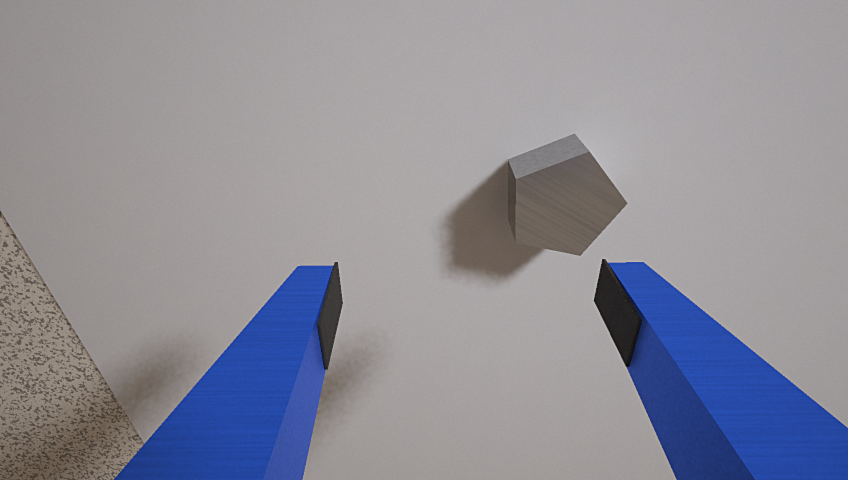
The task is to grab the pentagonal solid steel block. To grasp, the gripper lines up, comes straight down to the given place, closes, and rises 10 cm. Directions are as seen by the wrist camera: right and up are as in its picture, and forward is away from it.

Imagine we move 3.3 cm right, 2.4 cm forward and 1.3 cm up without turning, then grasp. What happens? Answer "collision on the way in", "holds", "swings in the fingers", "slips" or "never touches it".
never touches it
